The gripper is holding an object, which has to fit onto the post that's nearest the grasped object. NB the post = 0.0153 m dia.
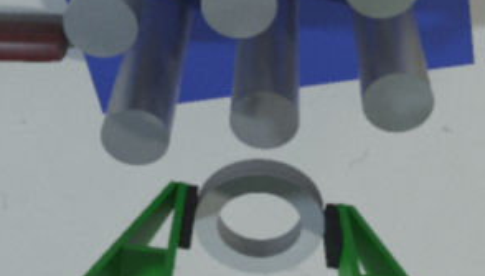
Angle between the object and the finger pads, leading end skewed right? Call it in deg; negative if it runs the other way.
0
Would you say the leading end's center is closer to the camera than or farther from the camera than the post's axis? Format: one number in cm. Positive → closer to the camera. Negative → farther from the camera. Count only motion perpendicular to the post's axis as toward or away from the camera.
0.00
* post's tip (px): [264, 121]
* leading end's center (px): [260, 208]
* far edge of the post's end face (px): [263, 149]
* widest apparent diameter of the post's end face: 71 px
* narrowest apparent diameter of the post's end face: 57 px
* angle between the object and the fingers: 11°
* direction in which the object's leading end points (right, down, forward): [0.03, -0.48, 0.87]
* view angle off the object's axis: 41°
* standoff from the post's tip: 2.76 cm
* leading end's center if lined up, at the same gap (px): [260, 208]
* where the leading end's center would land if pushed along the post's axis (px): [263, 121]
